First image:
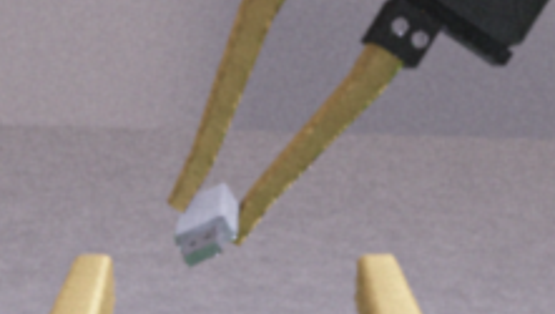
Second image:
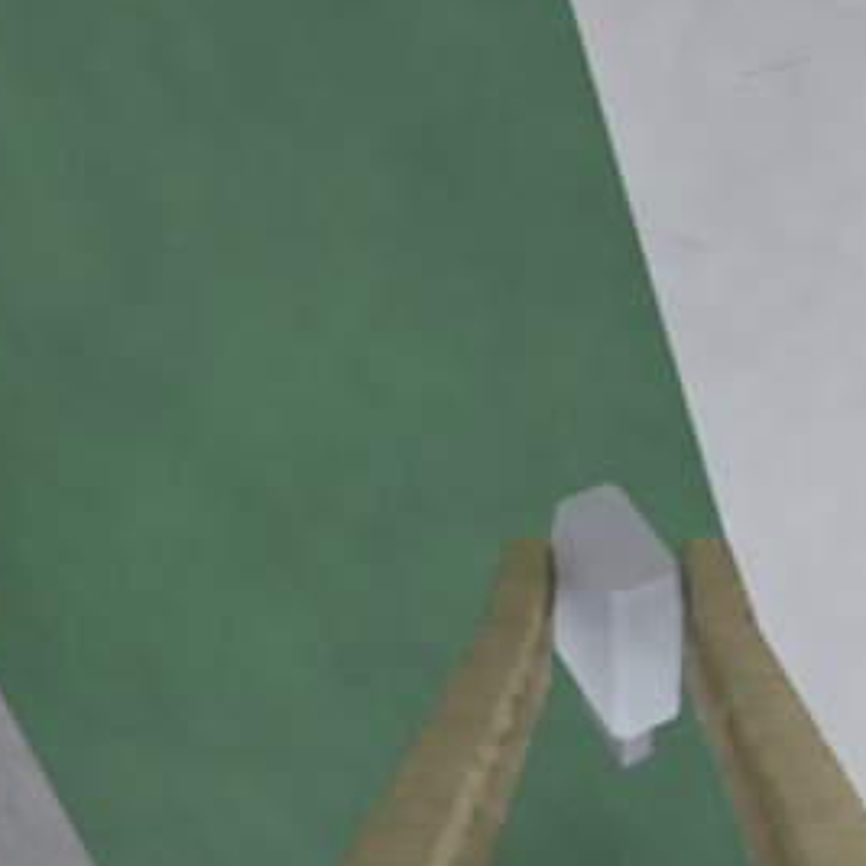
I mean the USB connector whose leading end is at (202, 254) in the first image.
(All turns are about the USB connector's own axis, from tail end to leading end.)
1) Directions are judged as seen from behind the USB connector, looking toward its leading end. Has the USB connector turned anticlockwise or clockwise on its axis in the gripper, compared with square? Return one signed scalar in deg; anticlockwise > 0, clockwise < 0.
29
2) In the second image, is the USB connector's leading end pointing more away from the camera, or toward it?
Away
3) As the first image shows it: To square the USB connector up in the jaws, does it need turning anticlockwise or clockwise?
Anticlockwise
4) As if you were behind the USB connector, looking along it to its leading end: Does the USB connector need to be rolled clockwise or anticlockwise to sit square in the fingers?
Clockwise
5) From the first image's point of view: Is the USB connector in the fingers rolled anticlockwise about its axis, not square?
No
